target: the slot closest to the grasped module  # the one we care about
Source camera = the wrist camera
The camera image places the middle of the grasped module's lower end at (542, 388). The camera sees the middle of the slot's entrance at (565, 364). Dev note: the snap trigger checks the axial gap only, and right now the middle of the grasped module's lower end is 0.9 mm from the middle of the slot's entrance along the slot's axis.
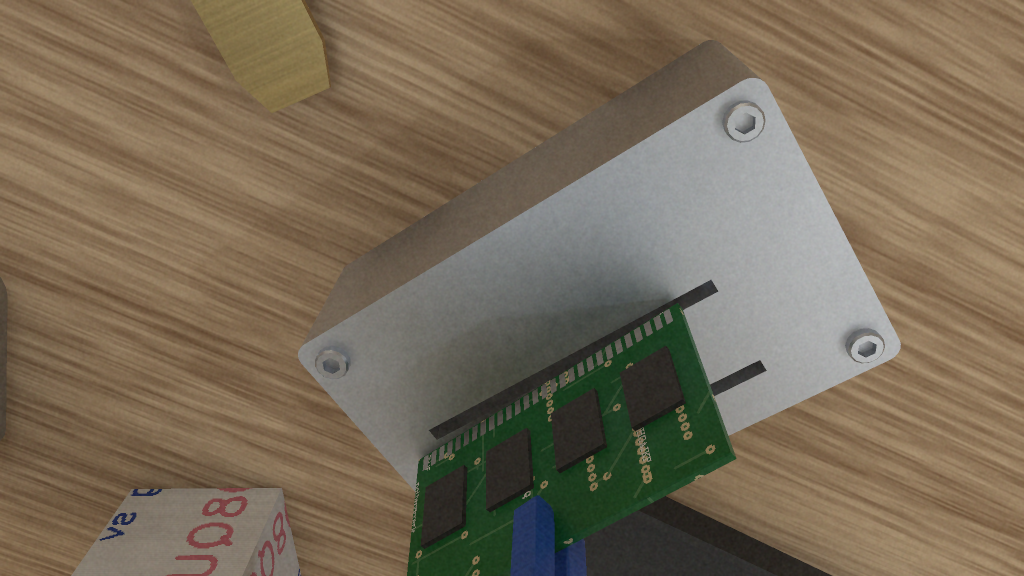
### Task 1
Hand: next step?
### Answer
Tilt the grasped module's tail end 4° to the left and 7° toward the viewer, pivoting on its leading end. Twist it 4° clockwise, as seen from its tail end. Shift the grasped module 4.3 mm to the right and 4.5 mm toward the viewer. Then slide it straight in.
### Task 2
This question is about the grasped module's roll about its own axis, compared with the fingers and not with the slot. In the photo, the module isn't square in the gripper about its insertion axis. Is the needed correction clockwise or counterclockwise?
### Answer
Counterclockwise
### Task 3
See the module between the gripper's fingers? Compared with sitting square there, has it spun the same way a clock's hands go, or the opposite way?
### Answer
It has spun the same way as a clock's hands, by 5°.
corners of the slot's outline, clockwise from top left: (428, 430), (711, 279), (718, 291), (436, 439)
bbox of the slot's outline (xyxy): [428, 279, 718, 439]
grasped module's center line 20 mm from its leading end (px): (549, 468)
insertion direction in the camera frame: [0.04, -0.44, 0.90]
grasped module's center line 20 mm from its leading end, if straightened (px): (541, 458)
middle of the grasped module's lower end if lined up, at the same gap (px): (565, 367)
